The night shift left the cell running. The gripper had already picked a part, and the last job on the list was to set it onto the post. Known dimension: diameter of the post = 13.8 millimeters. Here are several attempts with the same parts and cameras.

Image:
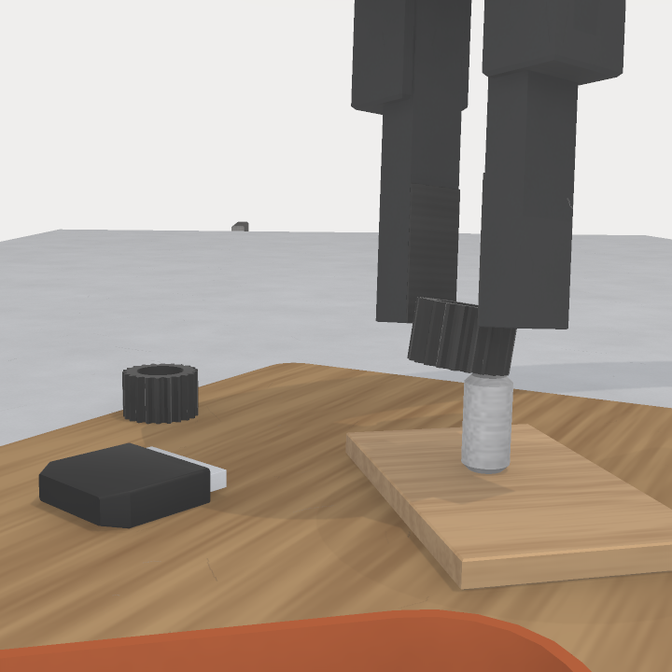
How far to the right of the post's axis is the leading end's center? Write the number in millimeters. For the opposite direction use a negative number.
-8.7
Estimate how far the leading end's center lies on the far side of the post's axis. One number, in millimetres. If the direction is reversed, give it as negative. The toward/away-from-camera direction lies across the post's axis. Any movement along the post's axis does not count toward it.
-8.1
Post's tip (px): (489, 375)

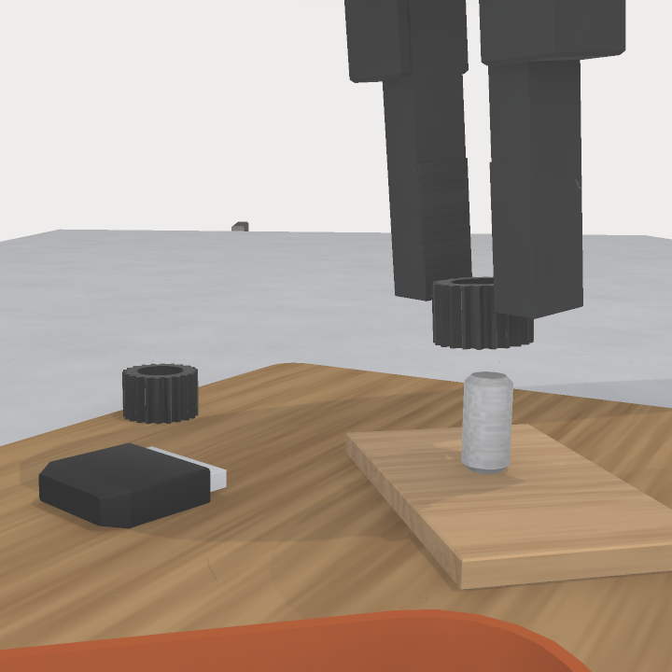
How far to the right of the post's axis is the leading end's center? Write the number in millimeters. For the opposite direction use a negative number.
-2.0
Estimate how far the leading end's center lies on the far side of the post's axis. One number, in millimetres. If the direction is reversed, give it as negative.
+1.6
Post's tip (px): (489, 375)

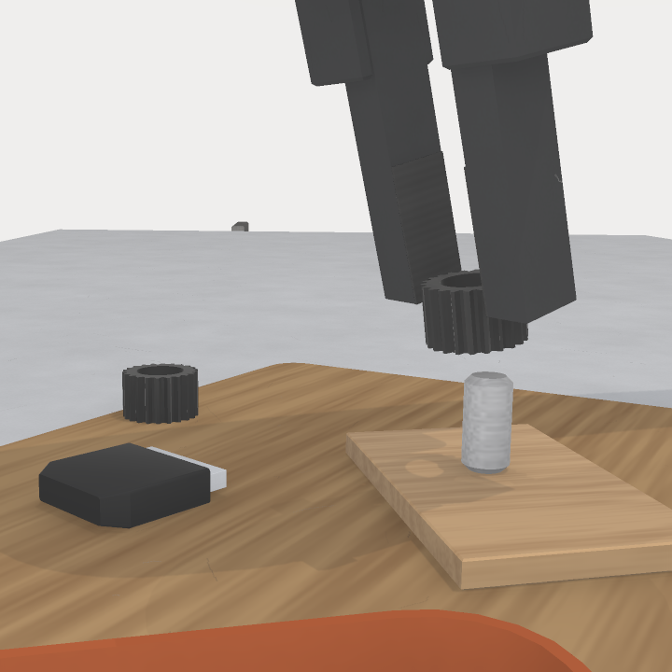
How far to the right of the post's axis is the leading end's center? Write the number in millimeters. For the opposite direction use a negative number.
-3.8
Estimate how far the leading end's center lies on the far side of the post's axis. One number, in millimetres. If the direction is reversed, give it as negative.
-3.9
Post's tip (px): (489, 375)
